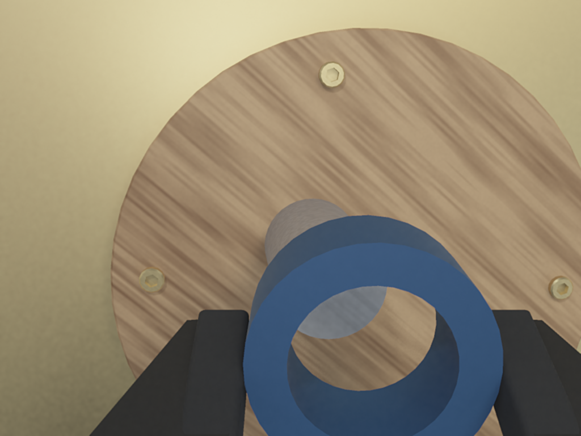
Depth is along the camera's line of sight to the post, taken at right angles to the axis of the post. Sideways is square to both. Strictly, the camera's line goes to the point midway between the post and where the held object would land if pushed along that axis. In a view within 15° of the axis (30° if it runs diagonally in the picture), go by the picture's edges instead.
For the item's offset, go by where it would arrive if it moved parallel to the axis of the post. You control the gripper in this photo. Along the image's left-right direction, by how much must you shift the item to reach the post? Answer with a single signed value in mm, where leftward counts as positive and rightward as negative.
+1.4 mm
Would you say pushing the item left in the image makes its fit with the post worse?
No
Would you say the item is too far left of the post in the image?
No
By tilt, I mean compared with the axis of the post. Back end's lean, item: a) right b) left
b
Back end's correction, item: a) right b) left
a
